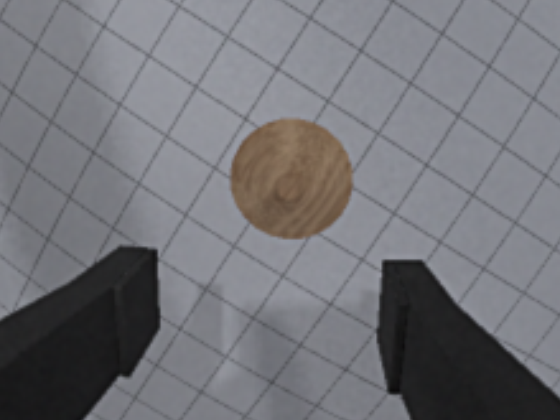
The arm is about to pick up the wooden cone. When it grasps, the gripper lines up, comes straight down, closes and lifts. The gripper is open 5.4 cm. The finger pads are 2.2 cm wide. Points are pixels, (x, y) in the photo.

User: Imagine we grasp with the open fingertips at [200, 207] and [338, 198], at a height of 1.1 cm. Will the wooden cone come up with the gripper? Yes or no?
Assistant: No
